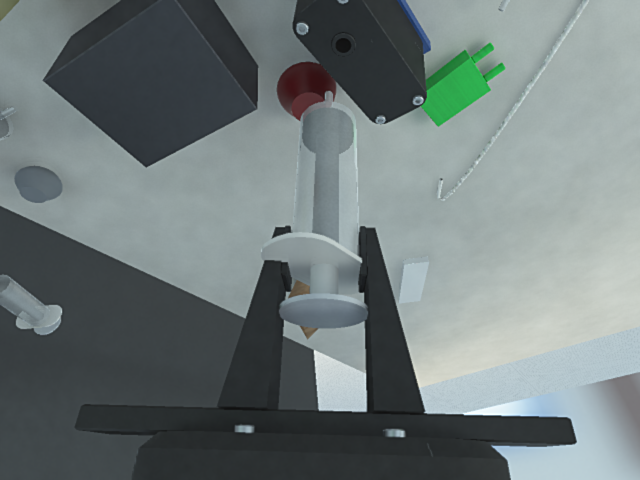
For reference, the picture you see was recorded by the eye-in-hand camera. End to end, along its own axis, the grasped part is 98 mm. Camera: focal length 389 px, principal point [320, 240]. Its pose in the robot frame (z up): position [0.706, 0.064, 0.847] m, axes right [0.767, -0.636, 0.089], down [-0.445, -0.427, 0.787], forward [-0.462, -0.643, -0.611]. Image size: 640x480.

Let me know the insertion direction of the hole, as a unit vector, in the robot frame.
[0.22, 0.00, -0.98]
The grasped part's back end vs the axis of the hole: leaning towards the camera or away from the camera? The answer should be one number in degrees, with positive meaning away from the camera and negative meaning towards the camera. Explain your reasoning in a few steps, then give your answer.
If it were straight, the grasped part would be seen about 40° from end-on
It's seen about 40° from end-on
Its back end leans 40 - 40 = 0°
Answer: 0
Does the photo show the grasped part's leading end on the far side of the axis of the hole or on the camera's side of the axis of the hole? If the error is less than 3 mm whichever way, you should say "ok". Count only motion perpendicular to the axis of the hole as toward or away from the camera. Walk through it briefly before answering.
Tip at [328, 94], hole at [343, 45]
Gap along the axis ≈ 31.8 mm
Pushed straight in, it lands at [333, 47]
Its miss has a component of 3.1 px away from the camera
Scale that way ≈ 2.0 px/mm
Offset = 3.1 / 2.0 = 1.6 mm
Answer: ok
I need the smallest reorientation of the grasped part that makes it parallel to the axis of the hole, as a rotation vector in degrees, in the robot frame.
[-2, -2, 0]
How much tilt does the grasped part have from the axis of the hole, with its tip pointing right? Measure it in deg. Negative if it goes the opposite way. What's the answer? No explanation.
-3
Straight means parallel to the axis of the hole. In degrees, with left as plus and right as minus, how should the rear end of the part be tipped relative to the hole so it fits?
+3°
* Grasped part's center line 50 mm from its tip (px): [326, 188]
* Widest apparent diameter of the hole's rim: 16 px
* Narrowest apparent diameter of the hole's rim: 15 px
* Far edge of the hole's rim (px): [342, 52]
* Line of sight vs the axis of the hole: 34°
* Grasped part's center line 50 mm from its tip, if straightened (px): [319, 187]
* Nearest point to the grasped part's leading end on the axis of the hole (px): [339, 92]
